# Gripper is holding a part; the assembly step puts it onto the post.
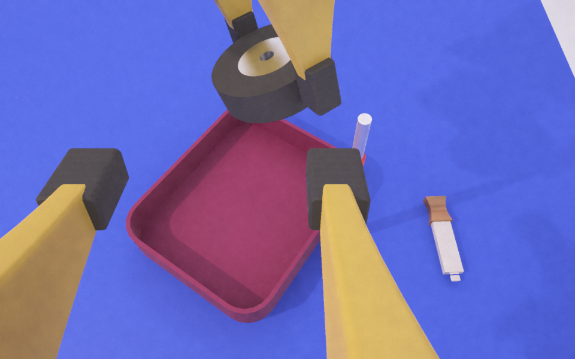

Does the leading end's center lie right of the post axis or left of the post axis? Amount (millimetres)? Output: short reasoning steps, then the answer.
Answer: Leading end at x=278, y=84, post at x=364, y=119
Gap along the axis ≈ 7.7 mm
Pushed straight on, it lands at x=280, y=97
Its miss has a component of 85.8 px left
Scale that way ≈ 2.7 px/mm
Offset = 85.8 / 2.7 = 31.8 mm
Final answer: left, 31.8 mm
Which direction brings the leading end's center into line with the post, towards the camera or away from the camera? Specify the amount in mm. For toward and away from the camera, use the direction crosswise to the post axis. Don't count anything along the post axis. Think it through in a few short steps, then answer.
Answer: Leading end at x=278, y=84, post at x=364, y=119
Gap along the axis ≈ 7.7 mm
Pushed straight on, it lands at x=280, y=97
Its miss has a component of 17.8 px away from the camera
Scale that way ≈ 2.17 px/mm
Offset = 17.8 / 2.17 = 8.2 mm
Final answer: towards, 8.2 mm
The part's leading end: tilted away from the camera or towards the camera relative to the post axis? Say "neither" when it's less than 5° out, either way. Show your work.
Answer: Leading end at x=278, y=84
10 mm back along its center line: x=269, y=61
If it were straight, that would be at x=277, y=64
The difference has a component of 4.3 px away from the camera
At about 2.22 px/mm, that's 4.3 / 2.22 = 1.9 mm
Its rear end leans asin(1.9 / 10) = 11° that way, so its leading end points towards the camera
Final answer: towards
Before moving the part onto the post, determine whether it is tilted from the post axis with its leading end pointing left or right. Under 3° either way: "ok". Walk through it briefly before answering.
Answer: Leading end at x=278, y=84
10 mm back along its center line: x=269, y=61
If it were straight, that would be at x=277, y=64
The difference has a component of 8.7 px left
At about 2.9 px/mm, that's 8.7 / 2.9 = 3.0 mm
Its rear end leans asin(3.0 / 10) = 17° that way, so its leading end points right
Final answer: right
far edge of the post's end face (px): x=364, y=113
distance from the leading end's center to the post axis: 32.8 mm
